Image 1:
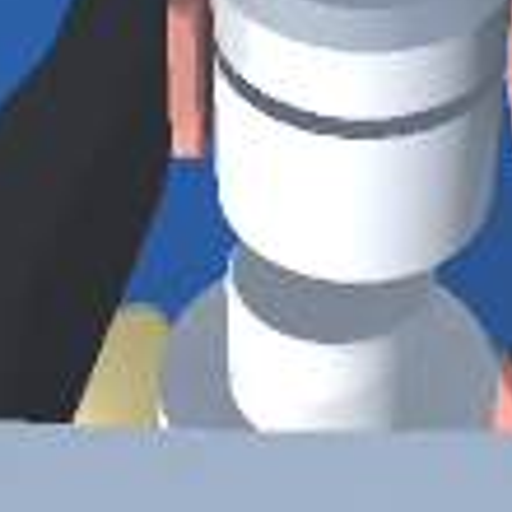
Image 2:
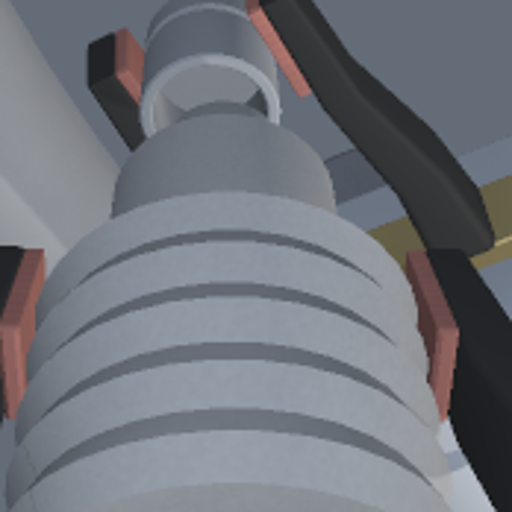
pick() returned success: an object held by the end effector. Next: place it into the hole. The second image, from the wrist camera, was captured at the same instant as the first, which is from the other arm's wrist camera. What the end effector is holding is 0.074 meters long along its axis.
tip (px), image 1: [331, 268]
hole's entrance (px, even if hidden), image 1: [355, 185]
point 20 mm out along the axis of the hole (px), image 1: [347, 351]
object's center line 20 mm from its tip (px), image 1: [326, 419]
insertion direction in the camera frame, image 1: [0.00, -0.84, -0.54]
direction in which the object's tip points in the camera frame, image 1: [0.00, -0.84, -0.54]
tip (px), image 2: [222, 148]
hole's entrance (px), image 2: [209, 116]
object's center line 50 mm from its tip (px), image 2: [227, 417]
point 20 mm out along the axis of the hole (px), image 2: [210, 197]
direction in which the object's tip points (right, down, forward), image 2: [0.02, -0.61, 0.79]
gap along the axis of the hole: 9 mm
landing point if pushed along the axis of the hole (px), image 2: [221, 115]
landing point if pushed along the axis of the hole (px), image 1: [334, 191]

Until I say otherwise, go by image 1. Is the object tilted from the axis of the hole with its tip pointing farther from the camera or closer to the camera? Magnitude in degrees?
0°

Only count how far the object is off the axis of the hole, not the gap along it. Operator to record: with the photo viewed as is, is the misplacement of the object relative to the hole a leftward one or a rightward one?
Leftward

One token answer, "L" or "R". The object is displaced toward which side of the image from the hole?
L

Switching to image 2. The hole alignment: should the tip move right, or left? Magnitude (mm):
left, 2 mm
